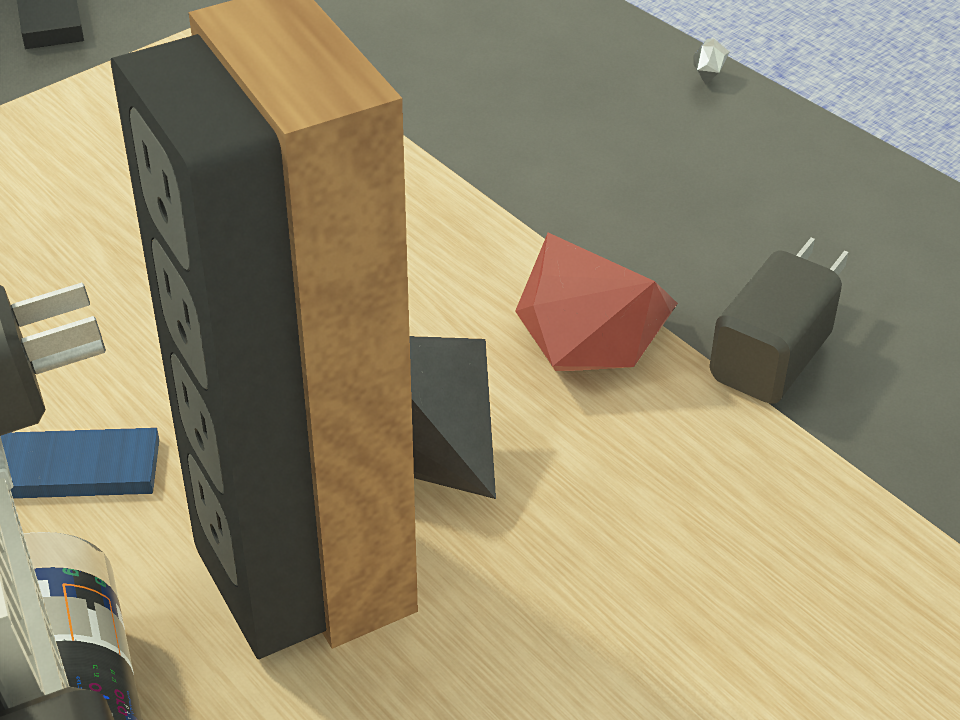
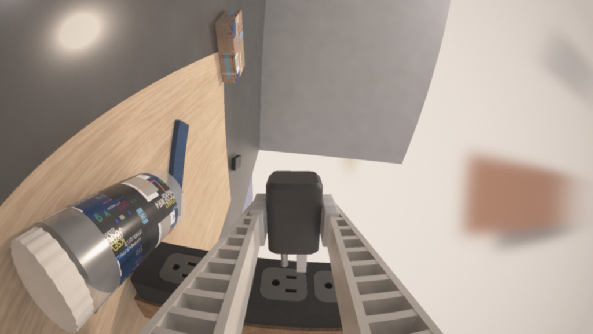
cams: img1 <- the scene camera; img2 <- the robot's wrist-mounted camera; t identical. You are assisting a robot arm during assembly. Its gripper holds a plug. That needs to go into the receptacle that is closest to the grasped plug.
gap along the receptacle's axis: 0.0201 m
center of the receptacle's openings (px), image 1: (179, 314)
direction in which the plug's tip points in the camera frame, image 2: [-0.02, 0.96, 0.28]
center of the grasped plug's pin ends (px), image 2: (293, 265)
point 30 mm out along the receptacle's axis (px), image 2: (286, 254)
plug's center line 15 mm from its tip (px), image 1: (36, 345)
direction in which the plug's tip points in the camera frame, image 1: [0.93, -0.31, 0.22]

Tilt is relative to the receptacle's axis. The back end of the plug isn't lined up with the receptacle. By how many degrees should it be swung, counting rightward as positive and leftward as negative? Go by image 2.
+5°

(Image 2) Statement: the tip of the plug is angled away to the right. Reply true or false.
true
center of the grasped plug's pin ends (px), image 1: (98, 325)
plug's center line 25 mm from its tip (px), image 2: (293, 234)
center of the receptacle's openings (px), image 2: (283, 283)
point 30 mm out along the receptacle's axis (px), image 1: (61, 354)
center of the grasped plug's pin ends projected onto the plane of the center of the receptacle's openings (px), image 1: (176, 299)
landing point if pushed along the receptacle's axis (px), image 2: (290, 283)

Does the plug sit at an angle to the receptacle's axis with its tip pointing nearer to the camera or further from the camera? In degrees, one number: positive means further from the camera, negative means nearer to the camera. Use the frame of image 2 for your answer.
-7
